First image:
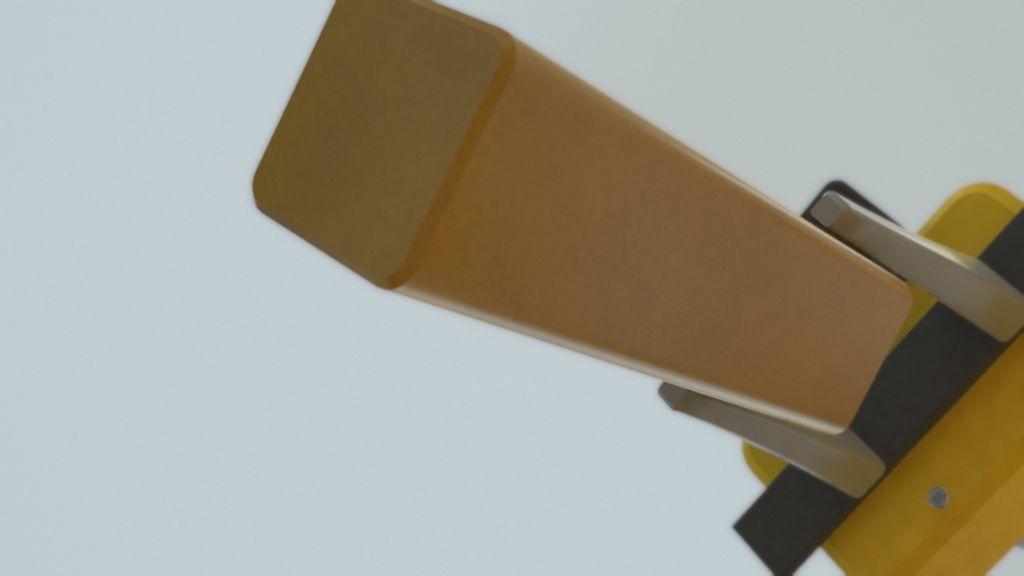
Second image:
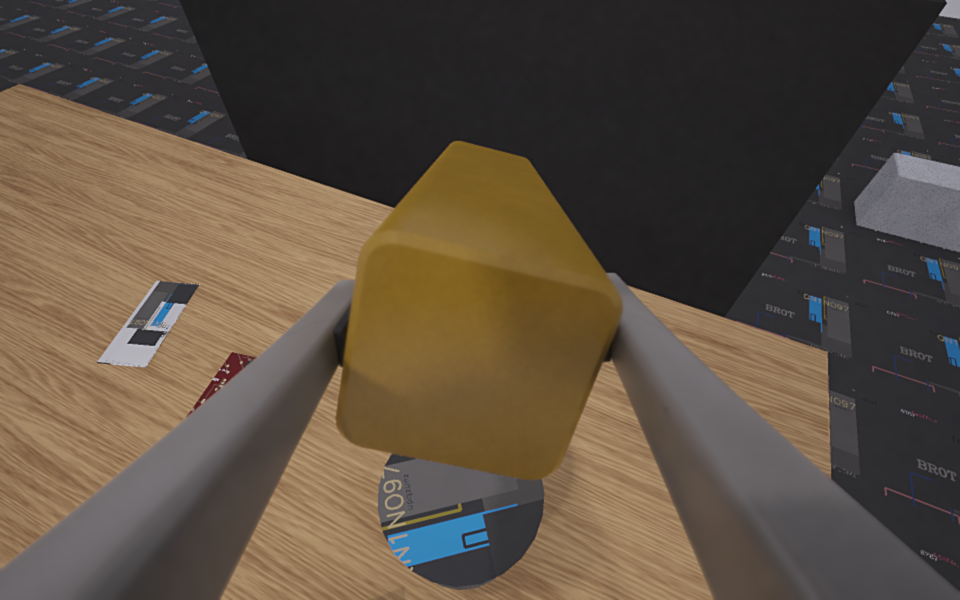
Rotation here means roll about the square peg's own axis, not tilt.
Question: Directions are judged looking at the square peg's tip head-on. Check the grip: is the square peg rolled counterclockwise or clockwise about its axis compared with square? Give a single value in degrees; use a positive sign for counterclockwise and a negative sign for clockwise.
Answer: 16
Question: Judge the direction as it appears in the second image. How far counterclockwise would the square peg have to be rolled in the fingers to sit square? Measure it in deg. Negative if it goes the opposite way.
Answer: 16
